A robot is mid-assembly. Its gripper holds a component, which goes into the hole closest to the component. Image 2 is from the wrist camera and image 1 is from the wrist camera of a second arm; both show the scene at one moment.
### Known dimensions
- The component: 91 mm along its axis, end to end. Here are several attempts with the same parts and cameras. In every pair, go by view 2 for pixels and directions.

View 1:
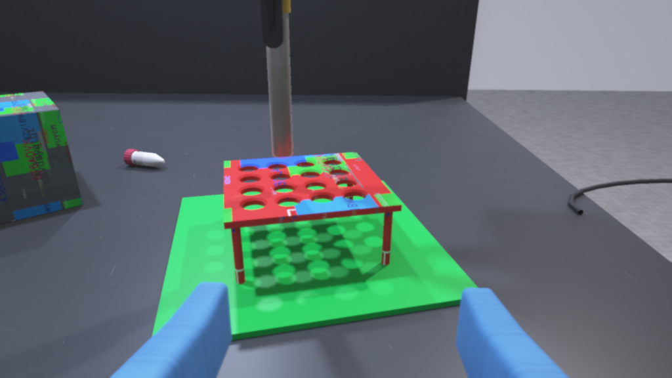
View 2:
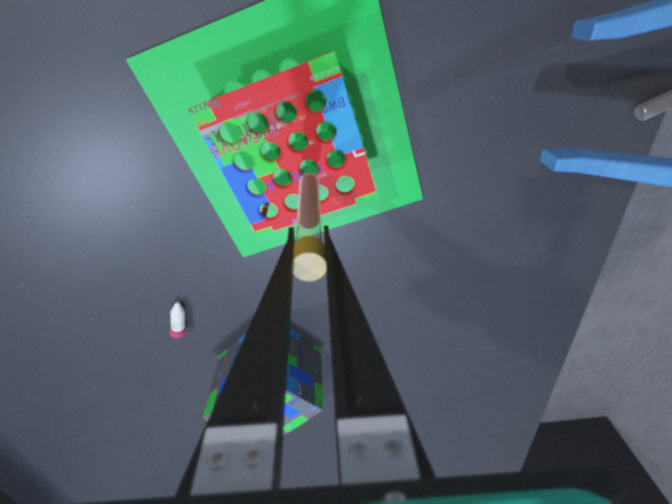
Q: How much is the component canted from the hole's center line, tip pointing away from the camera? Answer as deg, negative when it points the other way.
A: 0
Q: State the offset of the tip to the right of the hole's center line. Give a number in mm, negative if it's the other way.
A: 0
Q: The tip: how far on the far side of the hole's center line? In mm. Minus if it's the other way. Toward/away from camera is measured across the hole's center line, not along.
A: 0
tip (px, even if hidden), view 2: (309, 181)
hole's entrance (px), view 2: (309, 169)
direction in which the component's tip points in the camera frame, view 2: [-0.06, -0.56, 0.83]

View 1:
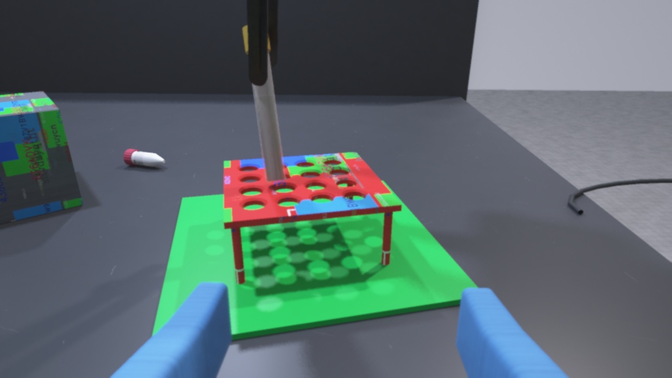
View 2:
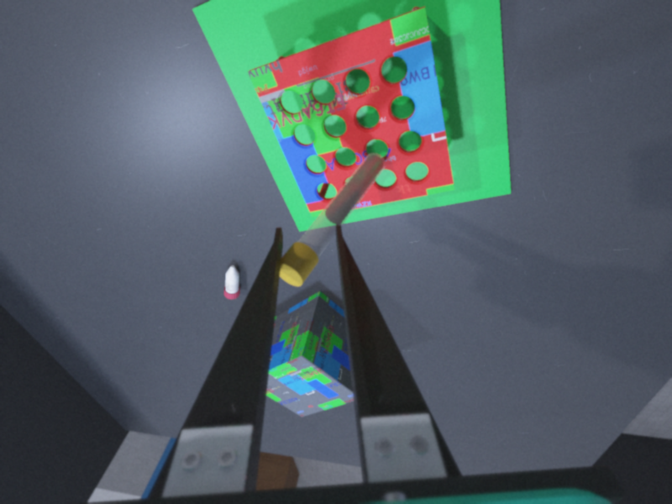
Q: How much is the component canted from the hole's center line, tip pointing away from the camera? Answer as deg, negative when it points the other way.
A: -12
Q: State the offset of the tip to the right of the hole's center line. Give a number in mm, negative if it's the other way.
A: 1
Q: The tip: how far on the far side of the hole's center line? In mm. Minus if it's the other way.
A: 5
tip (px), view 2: (376, 161)
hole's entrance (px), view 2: (376, 150)
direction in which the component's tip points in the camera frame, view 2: [0.49, -0.69, 0.54]

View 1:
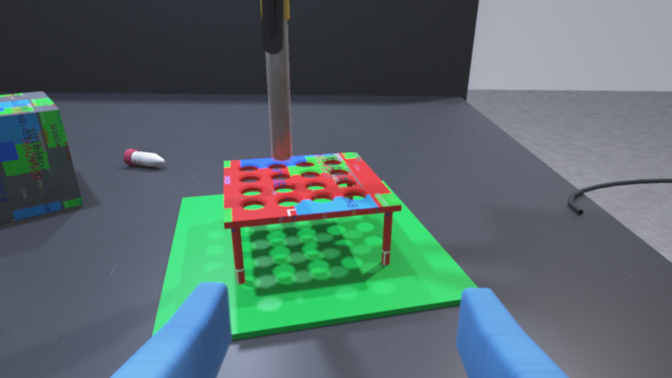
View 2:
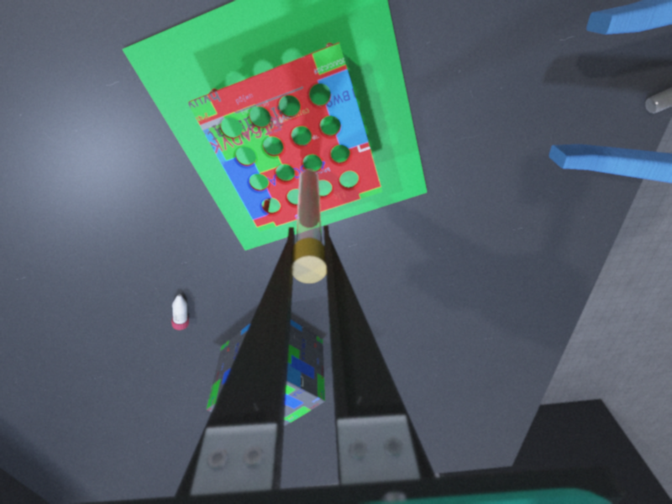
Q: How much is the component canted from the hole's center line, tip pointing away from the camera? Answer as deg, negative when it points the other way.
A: 0
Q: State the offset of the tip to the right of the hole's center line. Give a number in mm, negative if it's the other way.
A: -2
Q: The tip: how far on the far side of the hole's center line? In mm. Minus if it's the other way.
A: 1
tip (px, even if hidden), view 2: (309, 177)
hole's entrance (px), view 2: (312, 164)
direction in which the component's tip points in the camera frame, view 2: [-0.06, -0.59, 0.80]
